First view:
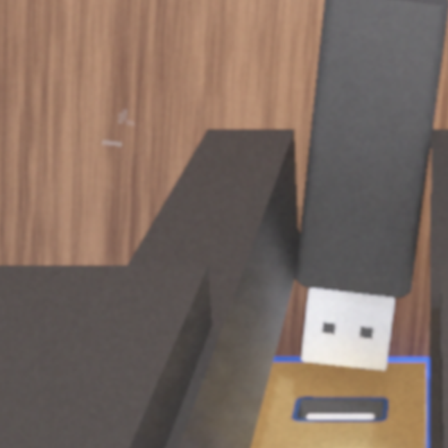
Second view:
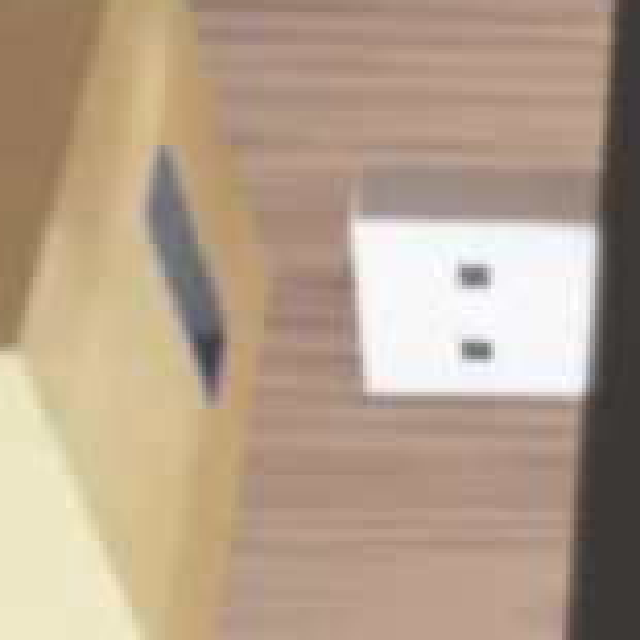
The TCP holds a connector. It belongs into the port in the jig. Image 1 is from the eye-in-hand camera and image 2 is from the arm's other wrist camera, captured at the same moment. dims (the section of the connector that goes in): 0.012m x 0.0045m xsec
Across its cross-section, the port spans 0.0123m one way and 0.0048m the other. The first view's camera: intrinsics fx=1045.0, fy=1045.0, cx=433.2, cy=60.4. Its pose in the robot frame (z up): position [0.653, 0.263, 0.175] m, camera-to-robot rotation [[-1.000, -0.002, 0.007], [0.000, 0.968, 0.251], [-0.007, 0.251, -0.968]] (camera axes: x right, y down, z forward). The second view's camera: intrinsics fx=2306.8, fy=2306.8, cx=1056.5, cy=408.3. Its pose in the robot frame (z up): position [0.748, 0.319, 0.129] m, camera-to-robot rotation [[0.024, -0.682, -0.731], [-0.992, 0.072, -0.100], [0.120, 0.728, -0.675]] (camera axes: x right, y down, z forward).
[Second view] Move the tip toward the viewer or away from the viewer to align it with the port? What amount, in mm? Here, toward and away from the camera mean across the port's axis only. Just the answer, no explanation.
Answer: 0 mm
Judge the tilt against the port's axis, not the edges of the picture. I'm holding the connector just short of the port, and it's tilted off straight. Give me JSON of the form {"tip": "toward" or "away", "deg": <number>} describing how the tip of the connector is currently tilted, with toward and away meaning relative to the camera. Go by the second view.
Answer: {"tip": "toward", "deg": 5}
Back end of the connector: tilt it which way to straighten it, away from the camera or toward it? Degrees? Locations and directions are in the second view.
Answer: Toward the camera, 5°
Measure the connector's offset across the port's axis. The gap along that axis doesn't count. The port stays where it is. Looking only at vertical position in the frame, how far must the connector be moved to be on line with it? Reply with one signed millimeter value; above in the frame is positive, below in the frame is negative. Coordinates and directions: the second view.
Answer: +1 mm
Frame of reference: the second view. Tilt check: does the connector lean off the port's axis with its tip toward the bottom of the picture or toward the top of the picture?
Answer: up
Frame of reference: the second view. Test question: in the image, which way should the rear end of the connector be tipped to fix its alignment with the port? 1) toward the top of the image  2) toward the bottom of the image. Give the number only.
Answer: 1
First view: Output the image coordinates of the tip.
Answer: x=344, y=358
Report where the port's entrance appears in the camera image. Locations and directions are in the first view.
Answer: x=340, y=409
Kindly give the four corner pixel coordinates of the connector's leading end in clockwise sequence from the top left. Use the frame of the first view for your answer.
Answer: x=304, y=345, x=386, y=355, x=385, y=371, x=300, y=361
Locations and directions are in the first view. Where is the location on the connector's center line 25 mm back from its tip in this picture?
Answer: x=364, y=196
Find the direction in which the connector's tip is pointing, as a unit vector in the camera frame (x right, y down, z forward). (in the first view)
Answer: [-0.13, 0.96, 0.24]
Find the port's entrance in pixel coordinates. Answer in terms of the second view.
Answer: x=187, y=278
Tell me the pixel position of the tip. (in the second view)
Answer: x=361, y=280
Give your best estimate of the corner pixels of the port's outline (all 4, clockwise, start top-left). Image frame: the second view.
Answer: x=162, y=153, x=223, y=331, x=211, y=396, x=148, y=219
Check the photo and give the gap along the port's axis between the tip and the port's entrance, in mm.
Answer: 8 mm
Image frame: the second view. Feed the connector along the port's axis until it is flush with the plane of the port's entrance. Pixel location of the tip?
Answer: x=190, y=291
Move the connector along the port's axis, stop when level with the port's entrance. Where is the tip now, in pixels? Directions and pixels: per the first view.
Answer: x=345, y=410
